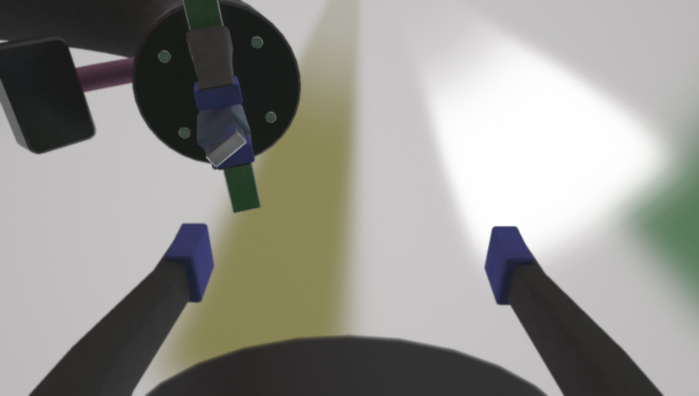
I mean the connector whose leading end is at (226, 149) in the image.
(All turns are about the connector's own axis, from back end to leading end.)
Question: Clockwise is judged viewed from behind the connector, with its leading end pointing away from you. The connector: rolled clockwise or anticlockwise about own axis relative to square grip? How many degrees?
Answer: 30 degrees clockwise

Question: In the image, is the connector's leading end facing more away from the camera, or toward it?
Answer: toward

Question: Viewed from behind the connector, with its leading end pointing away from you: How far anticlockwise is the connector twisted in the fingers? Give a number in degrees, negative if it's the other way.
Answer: -30

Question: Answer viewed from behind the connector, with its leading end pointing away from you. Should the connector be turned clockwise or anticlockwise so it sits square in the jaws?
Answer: anticlockwise
